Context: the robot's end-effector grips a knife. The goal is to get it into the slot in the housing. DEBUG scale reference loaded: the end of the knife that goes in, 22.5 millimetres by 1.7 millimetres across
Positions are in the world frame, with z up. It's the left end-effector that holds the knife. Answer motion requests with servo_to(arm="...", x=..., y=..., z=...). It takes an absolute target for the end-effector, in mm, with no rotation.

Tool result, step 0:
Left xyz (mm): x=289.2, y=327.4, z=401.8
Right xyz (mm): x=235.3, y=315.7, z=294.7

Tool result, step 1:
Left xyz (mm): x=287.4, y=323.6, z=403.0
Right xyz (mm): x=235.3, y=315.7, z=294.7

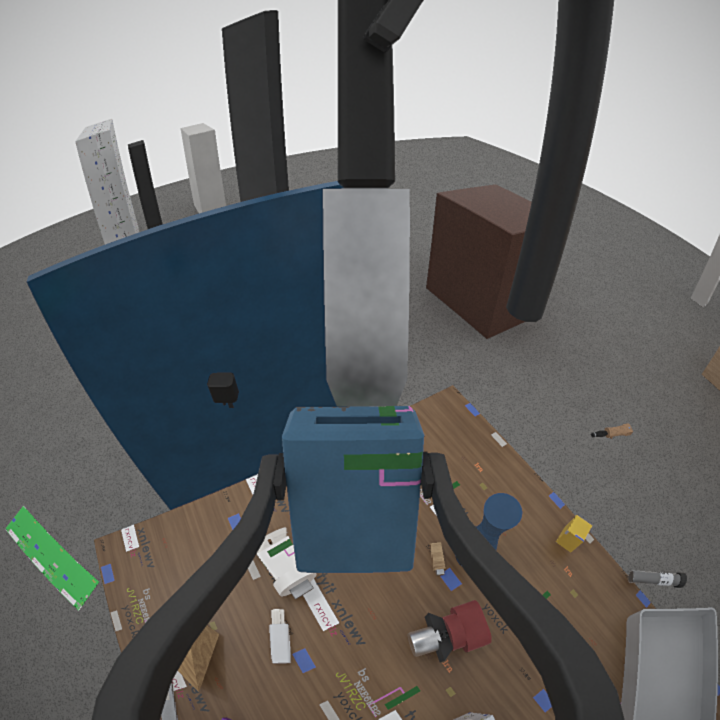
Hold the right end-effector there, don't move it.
servo_to(arm="right", x=235.3, y=315.7, z=294.7)
